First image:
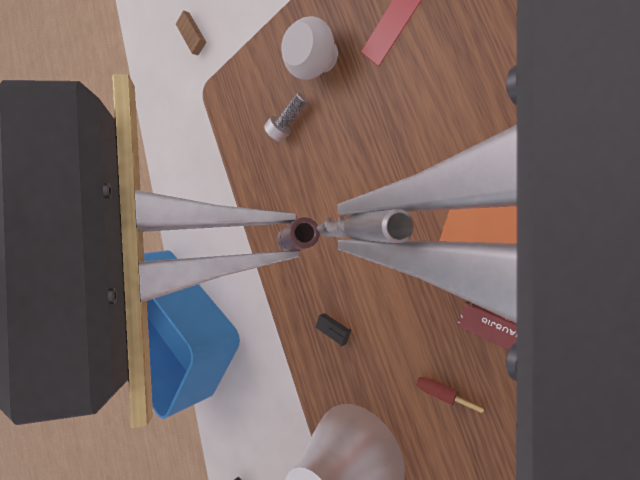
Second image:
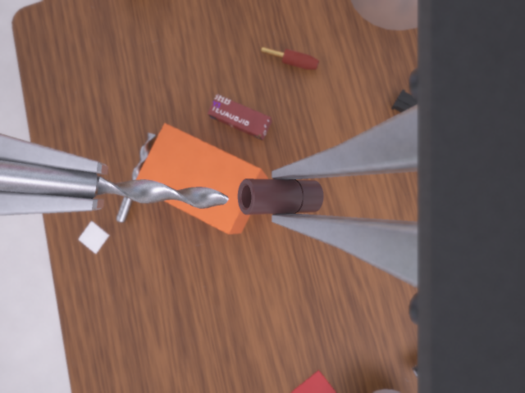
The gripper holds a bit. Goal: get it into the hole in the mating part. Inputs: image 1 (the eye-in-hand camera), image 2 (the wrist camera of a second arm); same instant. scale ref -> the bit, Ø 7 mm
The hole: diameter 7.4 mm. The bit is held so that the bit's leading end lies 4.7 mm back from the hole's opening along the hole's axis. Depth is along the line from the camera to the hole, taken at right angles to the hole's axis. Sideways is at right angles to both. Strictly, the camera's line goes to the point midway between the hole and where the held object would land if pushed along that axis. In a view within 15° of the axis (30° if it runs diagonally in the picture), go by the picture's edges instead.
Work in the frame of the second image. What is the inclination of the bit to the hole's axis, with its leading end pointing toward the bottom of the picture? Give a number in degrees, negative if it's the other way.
+6

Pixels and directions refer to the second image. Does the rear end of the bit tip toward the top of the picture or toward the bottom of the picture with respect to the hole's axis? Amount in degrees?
Up, 6 degrees

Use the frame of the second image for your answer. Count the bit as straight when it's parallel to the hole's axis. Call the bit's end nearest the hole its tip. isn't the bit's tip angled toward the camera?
no

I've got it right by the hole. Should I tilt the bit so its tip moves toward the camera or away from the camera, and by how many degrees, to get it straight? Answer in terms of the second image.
Tip toward the camera, 4°

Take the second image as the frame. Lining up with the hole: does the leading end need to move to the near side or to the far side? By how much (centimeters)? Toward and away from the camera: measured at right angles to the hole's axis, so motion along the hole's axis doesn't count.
Near side, 0.65 cm

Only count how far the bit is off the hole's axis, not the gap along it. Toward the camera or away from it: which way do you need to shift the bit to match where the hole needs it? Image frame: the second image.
Toward
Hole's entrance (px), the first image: (305, 232)
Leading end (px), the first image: (325, 227)
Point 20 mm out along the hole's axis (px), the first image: (319, 226)
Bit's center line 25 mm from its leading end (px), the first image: (342, 226)
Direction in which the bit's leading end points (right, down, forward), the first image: [-0.21, -0.03, 0.98]
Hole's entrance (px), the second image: (245, 196)
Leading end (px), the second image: (223, 200)
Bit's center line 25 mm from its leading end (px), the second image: (146, 191)
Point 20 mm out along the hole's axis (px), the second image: (183, 197)
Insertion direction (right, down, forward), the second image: [0.87, -0.01, 0.50]
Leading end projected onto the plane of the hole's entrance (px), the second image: (236, 200)
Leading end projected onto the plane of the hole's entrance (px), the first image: (321, 228)

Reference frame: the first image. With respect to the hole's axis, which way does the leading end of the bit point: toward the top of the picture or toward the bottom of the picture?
Up

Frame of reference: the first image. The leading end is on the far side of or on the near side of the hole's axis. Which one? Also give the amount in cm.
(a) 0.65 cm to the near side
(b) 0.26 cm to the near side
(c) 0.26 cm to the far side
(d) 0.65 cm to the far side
d

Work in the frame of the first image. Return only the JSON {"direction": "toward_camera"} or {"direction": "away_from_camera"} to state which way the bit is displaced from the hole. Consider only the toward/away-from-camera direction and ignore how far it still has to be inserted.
{"direction": "away_from_camera"}
